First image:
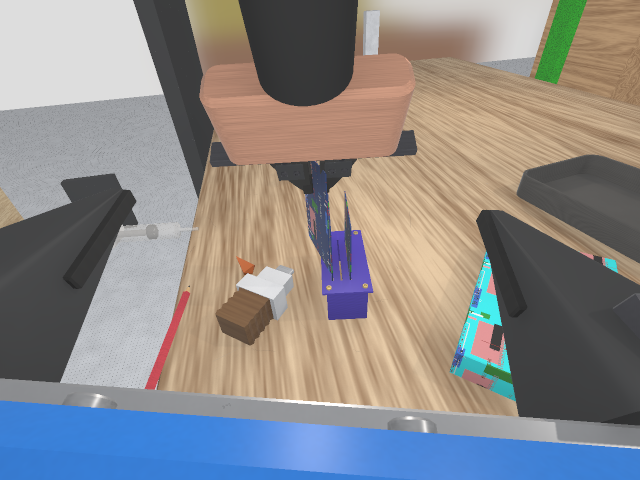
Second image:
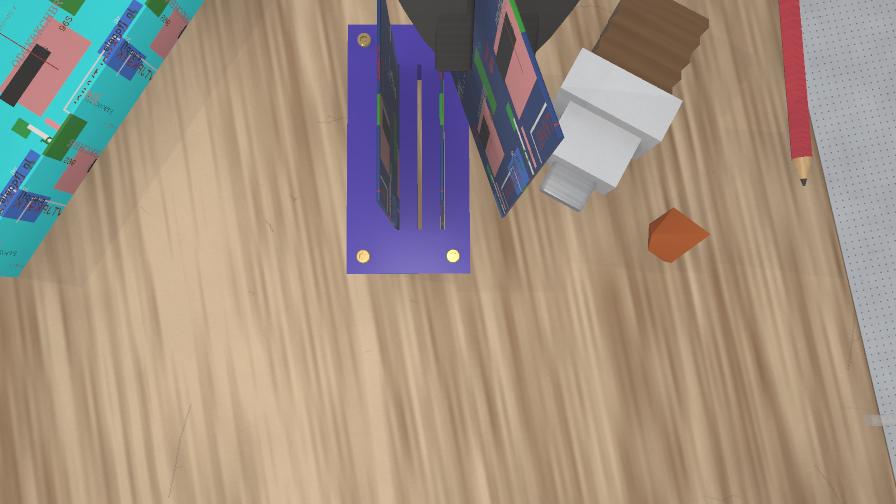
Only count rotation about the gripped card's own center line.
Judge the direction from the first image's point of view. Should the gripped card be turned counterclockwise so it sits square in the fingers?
no

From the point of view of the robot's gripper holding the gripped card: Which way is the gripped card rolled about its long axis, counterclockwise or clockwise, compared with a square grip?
counterclockwise

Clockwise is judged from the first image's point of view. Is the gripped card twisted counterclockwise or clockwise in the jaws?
counterclockwise

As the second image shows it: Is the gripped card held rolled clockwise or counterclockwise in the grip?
counterclockwise
